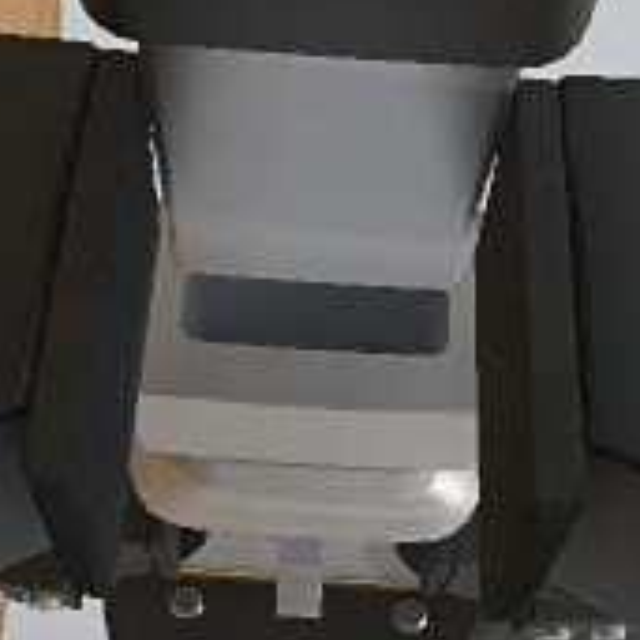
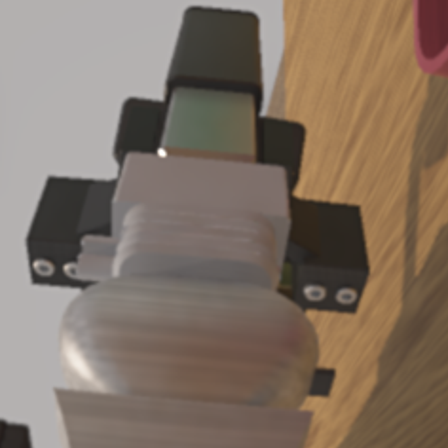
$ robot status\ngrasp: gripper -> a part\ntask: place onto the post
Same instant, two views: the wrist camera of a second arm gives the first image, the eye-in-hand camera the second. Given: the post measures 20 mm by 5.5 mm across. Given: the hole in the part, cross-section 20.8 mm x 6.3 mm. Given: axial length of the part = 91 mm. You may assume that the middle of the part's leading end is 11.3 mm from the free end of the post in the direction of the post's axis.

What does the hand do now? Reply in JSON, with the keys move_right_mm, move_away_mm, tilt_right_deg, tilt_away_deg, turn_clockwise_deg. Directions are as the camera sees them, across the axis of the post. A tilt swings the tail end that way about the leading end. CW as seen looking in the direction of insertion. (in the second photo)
{"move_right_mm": 0.2, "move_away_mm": -0.2, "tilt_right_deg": 0, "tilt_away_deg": 0, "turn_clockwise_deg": 0}
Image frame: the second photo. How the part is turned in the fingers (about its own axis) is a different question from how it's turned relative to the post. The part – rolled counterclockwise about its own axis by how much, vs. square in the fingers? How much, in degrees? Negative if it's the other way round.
0
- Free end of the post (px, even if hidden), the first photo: [316, 253]
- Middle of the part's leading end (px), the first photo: [315, 312]
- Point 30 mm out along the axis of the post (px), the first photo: [309, 381]
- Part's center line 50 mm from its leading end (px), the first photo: [306, 467]
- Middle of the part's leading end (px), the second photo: [203, 193]
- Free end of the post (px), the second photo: [206, 165]
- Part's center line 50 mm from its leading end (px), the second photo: [185, 381]
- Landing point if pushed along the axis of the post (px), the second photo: [205, 165]
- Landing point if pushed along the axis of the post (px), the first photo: [319, 256]
